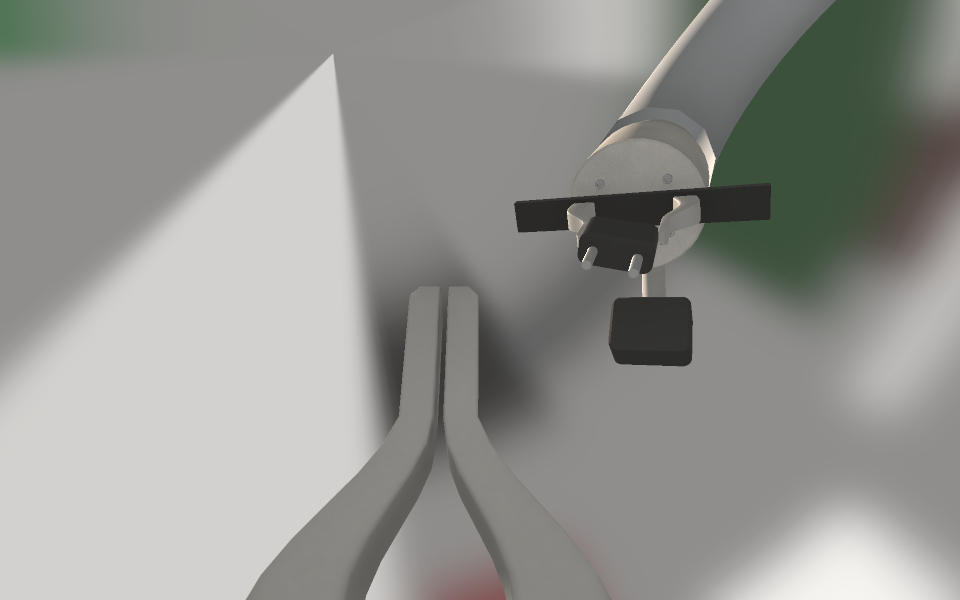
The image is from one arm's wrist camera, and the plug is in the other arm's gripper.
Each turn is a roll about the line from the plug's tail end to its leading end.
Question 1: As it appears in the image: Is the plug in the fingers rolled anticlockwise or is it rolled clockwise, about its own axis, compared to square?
Clockwise
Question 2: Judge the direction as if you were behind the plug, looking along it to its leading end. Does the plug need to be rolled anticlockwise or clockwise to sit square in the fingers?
Clockwise
